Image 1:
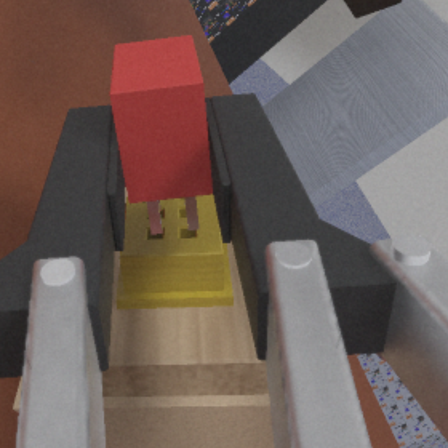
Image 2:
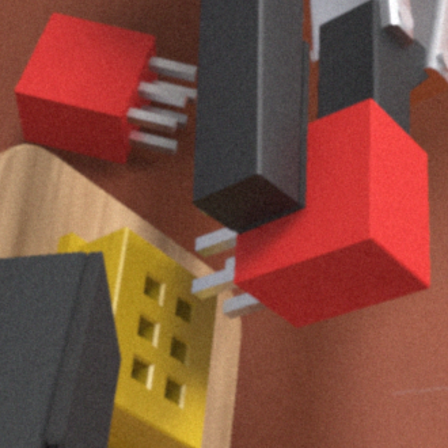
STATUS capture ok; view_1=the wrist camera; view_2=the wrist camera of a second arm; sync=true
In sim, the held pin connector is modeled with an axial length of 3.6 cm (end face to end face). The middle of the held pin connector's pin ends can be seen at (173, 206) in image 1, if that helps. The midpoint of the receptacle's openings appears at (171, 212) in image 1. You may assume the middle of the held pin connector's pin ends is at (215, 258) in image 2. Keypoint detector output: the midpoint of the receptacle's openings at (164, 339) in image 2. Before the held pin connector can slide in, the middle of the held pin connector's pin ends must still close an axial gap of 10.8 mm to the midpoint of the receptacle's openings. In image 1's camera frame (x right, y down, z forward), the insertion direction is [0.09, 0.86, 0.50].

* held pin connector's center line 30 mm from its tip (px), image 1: (157, 88)
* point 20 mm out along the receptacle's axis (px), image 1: (165, 145)
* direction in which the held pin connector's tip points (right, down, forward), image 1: [0.13, 0.86, 0.50]
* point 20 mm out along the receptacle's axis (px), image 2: (256, 307)
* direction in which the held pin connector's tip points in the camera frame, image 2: [-0.80, 0.25, 0.54]
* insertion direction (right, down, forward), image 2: [-0.78, 0.26, 0.57]
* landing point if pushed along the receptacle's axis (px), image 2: (168, 276)
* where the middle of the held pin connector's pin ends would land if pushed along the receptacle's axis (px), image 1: (175, 242)

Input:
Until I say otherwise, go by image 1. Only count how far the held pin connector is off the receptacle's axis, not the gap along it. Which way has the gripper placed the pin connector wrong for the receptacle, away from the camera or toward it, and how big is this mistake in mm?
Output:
Toward the camera, 12 mm.

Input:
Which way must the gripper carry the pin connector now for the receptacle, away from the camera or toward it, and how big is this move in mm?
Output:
Away from the camera, 12 mm.

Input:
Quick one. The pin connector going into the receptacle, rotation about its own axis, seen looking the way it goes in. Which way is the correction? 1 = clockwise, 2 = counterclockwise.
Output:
1
